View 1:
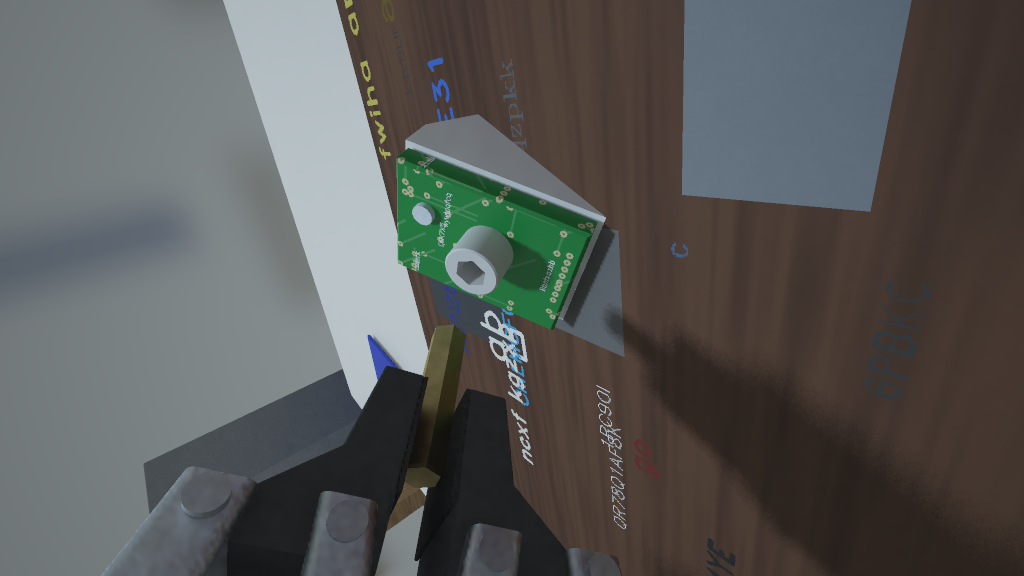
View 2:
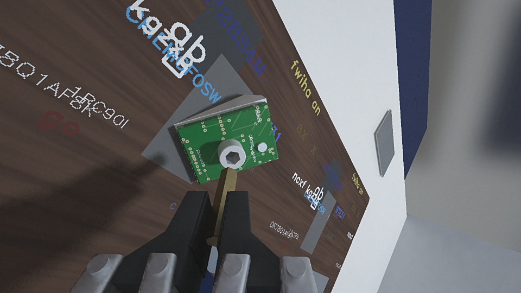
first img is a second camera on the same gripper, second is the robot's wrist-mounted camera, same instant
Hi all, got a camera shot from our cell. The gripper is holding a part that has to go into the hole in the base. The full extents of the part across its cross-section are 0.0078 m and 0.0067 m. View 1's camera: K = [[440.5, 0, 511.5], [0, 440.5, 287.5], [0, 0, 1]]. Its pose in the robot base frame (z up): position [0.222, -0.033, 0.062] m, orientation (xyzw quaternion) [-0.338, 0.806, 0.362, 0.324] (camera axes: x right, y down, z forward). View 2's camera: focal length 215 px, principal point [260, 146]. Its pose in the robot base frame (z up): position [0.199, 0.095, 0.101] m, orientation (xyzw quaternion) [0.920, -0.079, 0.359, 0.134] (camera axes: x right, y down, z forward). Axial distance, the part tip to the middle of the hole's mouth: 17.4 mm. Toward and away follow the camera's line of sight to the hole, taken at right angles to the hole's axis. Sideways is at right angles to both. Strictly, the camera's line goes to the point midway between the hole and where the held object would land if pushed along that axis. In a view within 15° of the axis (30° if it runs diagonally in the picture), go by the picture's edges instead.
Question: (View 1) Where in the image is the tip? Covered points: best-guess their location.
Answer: [449, 335]

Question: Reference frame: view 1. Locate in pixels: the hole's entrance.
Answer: [470, 273]

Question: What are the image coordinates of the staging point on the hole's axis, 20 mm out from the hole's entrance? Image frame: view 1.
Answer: [429, 330]

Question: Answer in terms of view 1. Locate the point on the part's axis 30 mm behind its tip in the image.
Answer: [423, 460]

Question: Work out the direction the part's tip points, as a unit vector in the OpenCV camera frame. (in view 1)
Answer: [0.03, -0.60, 0.80]

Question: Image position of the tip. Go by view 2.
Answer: [229, 172]

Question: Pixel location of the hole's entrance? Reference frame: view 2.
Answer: [232, 158]

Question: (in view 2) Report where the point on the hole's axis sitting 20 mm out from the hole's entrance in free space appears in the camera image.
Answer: [238, 177]

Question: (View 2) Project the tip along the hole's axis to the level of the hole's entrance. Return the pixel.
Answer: [225, 156]

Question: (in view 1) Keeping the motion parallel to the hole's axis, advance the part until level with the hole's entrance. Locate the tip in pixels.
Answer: [482, 285]

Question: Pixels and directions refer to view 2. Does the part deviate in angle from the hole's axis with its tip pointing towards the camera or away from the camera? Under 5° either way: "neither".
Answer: towards

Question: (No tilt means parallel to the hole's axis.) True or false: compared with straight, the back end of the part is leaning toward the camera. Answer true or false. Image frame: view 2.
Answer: false

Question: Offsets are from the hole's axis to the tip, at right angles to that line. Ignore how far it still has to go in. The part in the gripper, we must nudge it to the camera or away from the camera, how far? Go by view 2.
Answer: Away from the camera, 2 mm.

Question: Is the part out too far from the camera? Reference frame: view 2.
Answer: No

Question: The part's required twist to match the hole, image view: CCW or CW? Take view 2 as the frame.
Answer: CCW

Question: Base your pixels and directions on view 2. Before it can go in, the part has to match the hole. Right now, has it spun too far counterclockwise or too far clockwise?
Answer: clockwise

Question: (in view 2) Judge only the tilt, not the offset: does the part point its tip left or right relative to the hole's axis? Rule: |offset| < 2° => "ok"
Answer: right

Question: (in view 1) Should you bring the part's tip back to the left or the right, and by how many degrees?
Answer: The right, 15°

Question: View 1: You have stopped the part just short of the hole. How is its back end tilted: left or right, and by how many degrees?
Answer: Right, 15°
